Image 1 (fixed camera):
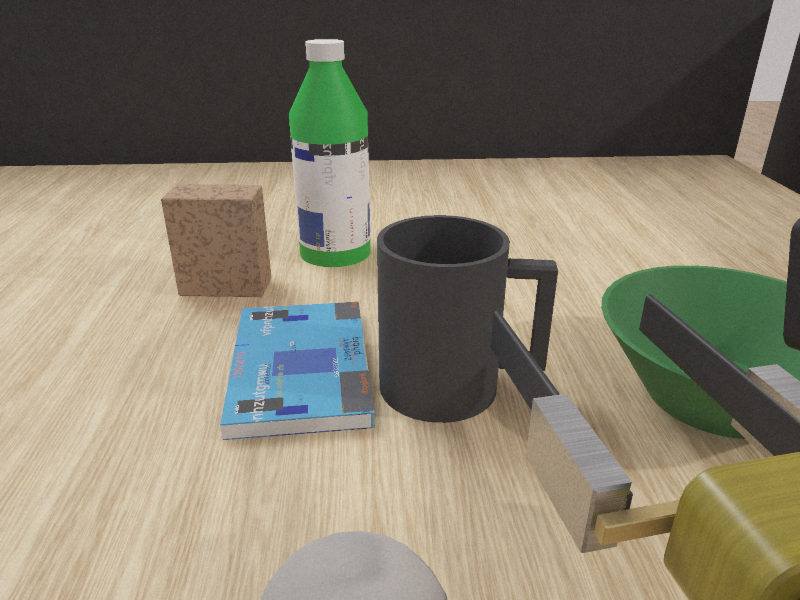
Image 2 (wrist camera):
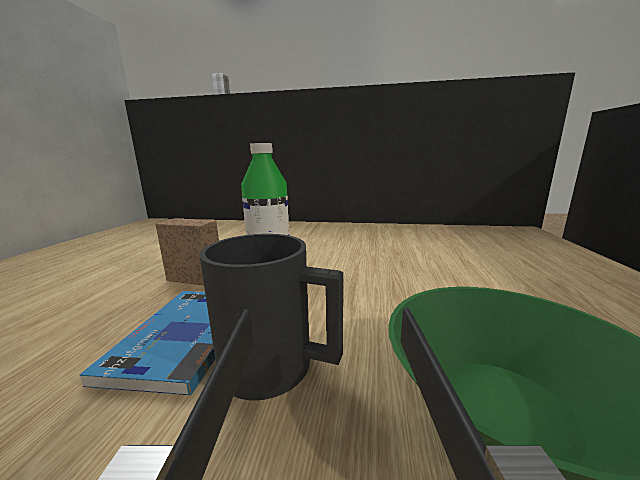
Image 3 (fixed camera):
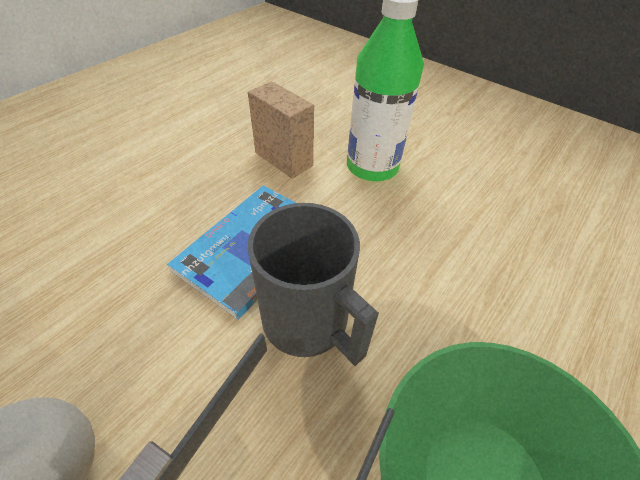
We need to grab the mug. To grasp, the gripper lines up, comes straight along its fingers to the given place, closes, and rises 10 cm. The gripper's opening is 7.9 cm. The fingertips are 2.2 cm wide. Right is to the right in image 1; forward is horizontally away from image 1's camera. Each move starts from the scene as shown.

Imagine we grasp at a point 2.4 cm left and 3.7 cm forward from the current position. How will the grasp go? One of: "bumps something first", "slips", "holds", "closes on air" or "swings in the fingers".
bumps something first

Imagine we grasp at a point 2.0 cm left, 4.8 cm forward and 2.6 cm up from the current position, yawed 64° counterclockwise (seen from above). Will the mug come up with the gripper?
No.

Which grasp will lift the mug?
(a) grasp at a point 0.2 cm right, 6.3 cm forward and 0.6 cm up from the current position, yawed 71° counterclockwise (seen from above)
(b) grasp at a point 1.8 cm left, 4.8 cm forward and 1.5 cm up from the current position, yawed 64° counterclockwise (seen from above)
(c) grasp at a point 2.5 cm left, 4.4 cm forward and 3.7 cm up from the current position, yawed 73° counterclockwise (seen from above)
(b)
